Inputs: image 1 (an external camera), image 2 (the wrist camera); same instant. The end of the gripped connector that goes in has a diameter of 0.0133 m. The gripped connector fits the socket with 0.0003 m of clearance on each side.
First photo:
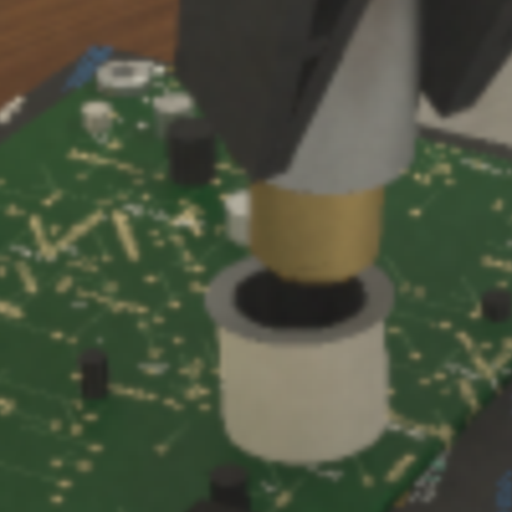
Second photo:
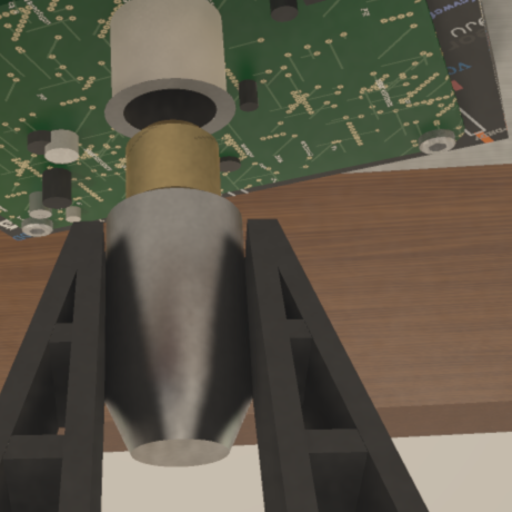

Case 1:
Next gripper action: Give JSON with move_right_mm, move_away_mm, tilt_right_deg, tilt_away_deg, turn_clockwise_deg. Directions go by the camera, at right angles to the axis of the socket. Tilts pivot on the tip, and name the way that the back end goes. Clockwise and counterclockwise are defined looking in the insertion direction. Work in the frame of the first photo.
{"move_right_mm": -1.4, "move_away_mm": 2.0, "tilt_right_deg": -5, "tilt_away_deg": 5, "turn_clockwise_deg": 0}
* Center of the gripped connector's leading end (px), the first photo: (312, 258)
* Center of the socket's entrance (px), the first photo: (300, 296)
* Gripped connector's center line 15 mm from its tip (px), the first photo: (320, 132)
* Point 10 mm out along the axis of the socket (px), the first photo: (296, 211)
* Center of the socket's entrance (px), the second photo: (170, 112)
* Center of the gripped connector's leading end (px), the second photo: (171, 138)
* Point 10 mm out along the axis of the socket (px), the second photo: (173, 173)
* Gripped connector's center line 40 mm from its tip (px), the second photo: (178, 403)
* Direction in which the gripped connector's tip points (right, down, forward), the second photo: [-0.02, -0.89, 0.45]
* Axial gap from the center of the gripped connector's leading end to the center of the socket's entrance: 6 mm
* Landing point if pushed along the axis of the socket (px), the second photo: (170, 104)
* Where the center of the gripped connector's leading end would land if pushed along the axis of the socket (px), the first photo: (314, 305)
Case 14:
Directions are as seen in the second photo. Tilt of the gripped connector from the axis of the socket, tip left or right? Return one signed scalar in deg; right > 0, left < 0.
1
